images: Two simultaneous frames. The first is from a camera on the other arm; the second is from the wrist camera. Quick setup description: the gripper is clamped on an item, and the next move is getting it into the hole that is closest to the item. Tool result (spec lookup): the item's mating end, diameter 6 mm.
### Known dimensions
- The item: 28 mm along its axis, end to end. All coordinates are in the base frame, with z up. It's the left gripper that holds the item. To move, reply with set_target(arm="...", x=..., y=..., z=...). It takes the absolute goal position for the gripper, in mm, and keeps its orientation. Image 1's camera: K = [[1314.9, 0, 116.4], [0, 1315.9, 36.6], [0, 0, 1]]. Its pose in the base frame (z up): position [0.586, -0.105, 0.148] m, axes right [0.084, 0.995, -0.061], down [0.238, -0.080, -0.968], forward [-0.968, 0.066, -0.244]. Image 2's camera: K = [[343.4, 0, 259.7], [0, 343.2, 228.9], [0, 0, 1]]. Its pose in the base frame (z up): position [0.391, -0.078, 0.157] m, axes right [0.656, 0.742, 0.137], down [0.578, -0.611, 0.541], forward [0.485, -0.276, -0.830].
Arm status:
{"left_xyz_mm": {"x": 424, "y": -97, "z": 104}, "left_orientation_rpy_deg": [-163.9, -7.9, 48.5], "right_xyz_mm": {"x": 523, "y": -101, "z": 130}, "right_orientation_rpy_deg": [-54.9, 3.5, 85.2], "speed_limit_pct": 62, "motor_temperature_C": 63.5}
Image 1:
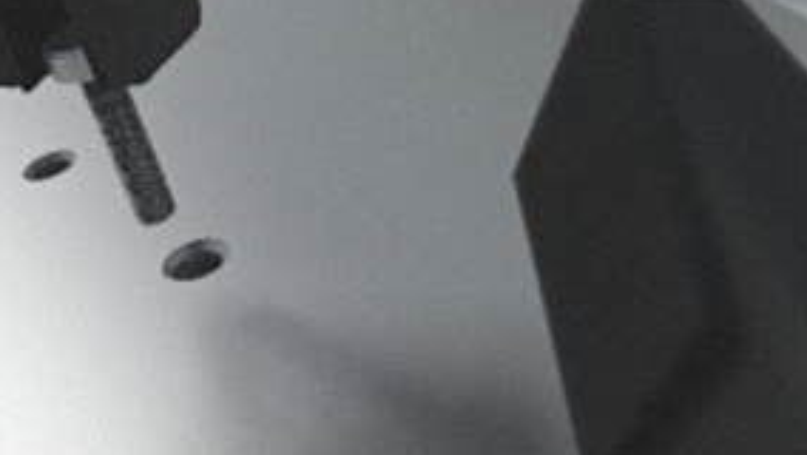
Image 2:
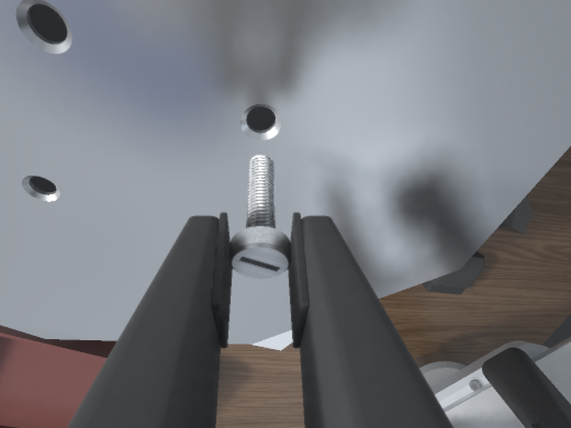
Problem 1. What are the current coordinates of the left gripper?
{"x": 424, "y": -97, "z": 104}

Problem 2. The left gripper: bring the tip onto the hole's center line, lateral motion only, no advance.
set_target(arm="left", x=421, y=-95, z=105)

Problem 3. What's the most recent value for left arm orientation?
[-163.9, -7.9, 48.5]
